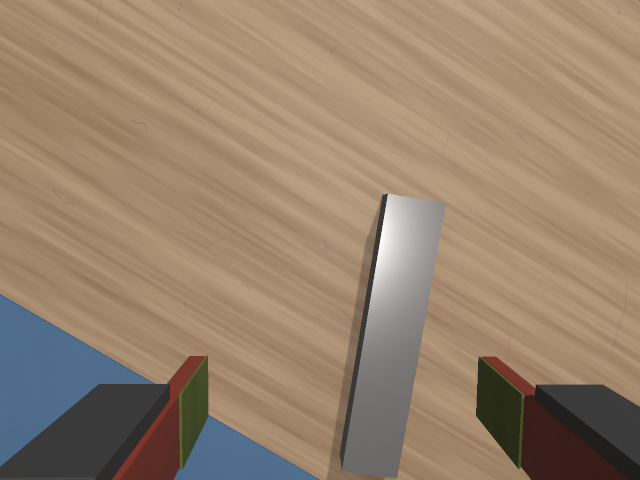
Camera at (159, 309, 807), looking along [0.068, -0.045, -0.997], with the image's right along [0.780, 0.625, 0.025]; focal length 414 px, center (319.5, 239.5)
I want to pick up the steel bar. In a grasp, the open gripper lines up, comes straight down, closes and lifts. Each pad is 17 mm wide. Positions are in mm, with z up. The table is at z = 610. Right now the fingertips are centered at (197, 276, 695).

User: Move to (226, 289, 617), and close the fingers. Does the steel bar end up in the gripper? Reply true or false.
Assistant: true

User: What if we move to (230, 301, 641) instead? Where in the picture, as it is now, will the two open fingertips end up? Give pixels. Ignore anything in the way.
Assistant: (341, 333) and (522, 333)
